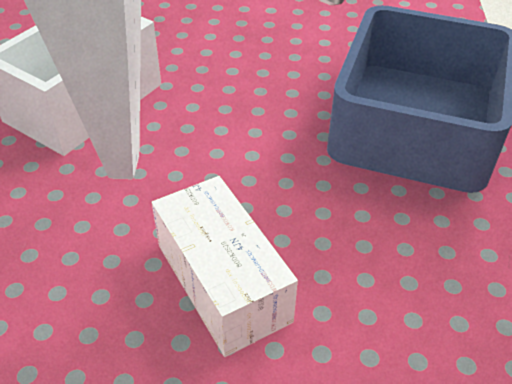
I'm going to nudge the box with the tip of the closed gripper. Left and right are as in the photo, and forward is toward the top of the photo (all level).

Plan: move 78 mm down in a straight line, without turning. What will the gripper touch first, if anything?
Nothing
